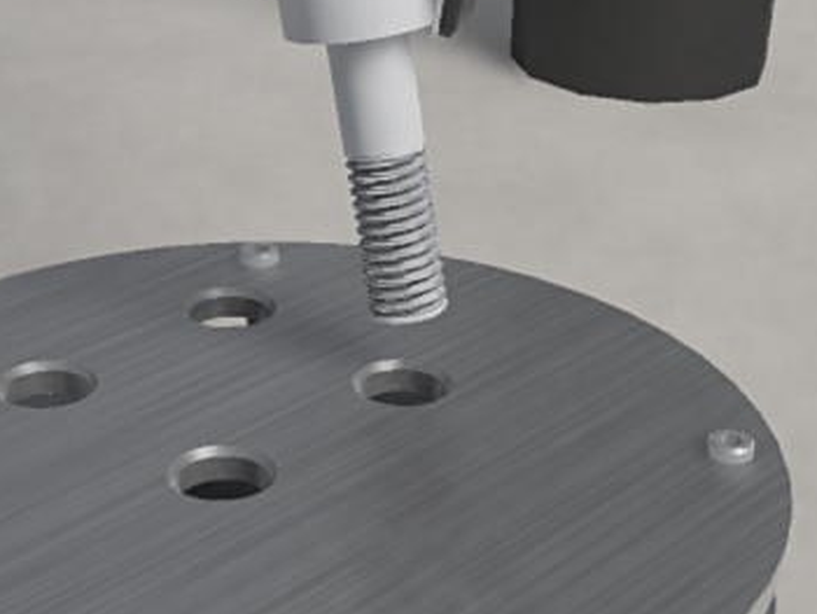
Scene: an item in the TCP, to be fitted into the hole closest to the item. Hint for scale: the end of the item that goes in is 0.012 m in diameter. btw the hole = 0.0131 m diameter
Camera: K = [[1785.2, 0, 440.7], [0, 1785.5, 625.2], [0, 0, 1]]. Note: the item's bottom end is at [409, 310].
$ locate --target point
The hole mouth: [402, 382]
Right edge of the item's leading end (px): [447, 305]
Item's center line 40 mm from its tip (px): [367, 36]
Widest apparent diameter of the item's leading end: 77 px
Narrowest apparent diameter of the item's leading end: 25 px
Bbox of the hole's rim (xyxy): [360, 362, 445, 402]
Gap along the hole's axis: 0.0108 m
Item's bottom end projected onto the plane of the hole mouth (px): [407, 376]
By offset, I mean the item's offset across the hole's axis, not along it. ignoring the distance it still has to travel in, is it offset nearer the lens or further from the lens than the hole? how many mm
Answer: further from the lens, 2.1 mm
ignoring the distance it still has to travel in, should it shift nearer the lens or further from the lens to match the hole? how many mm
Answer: nearer the lens, 2.1 mm
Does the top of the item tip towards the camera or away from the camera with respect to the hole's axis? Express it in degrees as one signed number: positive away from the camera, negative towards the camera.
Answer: +6
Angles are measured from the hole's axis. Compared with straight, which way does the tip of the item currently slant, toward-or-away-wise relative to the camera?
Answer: Toward the camera
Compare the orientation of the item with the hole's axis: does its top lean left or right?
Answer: Left
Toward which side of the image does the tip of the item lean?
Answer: Right
